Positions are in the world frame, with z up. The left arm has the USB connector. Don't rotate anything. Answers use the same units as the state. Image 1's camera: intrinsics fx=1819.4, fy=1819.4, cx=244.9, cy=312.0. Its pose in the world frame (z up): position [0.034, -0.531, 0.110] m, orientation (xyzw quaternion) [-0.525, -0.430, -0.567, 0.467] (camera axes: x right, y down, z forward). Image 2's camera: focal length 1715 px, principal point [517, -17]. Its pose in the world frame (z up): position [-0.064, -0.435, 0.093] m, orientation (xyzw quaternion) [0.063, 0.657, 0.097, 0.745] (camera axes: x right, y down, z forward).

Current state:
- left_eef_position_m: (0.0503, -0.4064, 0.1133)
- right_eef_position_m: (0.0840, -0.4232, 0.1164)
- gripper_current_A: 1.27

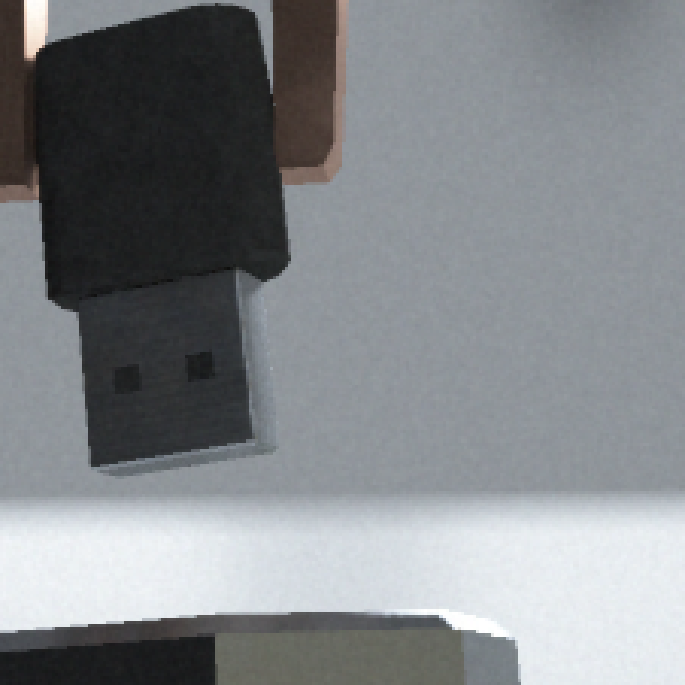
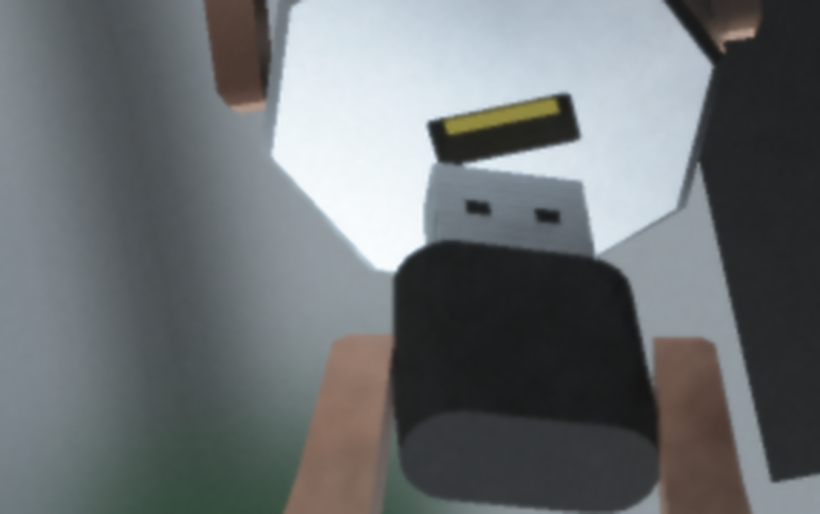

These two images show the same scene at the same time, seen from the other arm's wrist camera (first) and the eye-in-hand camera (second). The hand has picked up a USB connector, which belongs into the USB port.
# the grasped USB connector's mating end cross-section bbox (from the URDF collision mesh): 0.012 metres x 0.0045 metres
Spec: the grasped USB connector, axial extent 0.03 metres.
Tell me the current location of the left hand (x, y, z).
(0.0503, -0.4064, 0.1133)
